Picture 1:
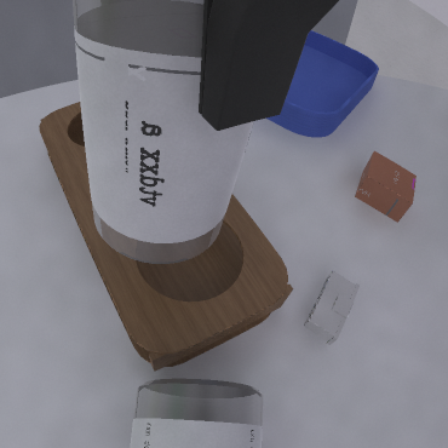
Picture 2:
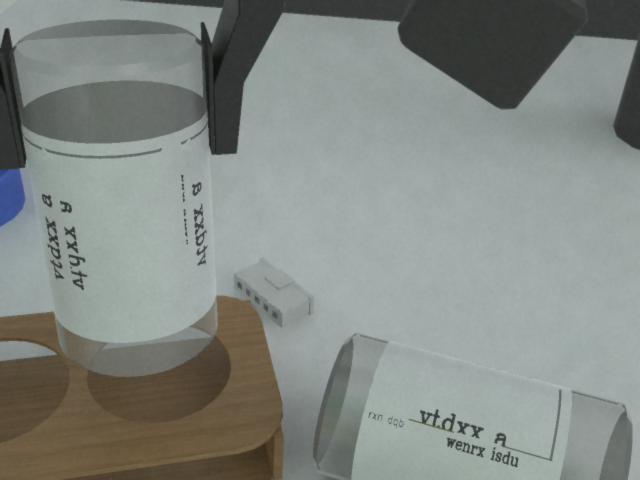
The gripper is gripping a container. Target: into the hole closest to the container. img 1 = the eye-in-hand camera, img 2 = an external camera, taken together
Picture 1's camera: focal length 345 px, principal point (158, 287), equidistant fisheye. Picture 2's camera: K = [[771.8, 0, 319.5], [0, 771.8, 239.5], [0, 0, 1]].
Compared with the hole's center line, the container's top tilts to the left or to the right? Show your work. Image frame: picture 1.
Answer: Lower end at (158, 213)
50 mm back along its center line: (169, 93)
If it were straight, that would be at (151, 98)
The difference has a component of 17.9 px to the right
At about 3.79 px/mm, that's 17.9 / 3.79 = 4.7 mm
Its top leans asin(4.7 / 50) = 5° that way, so its lower end points to the left
Answer: right
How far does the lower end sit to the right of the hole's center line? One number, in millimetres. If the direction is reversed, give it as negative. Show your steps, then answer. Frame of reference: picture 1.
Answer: Lower end at (158, 213), hole at (189, 251)
Gap along the axis ≈ 28.6 mm
Pushed straight in, it lands at (160, 254)
Its miss has a component of 29.5 px to the left
Scale that way ≈ 2.27 px/mm
Offset = 29.5 / 2.27 = 13.0 mm
Answer: -13.0
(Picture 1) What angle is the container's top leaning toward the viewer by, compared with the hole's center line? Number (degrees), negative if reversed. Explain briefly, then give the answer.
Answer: If it were straight, the container would be seen about 38° from end-on
It's seen about 42° from end-on
Its top leans 42 - 38 = 4° away from the viewer, so its lower end points toward the viewer
Answer: -4
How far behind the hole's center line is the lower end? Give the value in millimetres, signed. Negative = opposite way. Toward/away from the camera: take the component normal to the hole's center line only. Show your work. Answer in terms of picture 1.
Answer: Picture 1: lower end at (158, 213), hole at (189, 251)
Picture 2: lower end at (140, 331), hole at (159, 368)
Let g be the gap along the axis, d the offset away from picture 1's camera, and s the offset to the right in picture 1
s ≈ -13.0 mm
In picture 1 it looks 13.1 mm out along the axis: 0.53 g + 0.84 d + 0.07 s = 13.1
In picture 2 it looks -4.8 mm across the axis (right is positive): -0.88 d + 0.47 s = -4.8
Solving: g = 28.8 mm, d = -1.5 mm
Answer: -1.5
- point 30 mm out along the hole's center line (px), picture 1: (193, 208)
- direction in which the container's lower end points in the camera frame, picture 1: [-0.06, 0.49, 0.87]
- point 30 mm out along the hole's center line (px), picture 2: (153, 300)
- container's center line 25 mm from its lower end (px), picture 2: (132, 261)
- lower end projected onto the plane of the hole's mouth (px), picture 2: (147, 396)
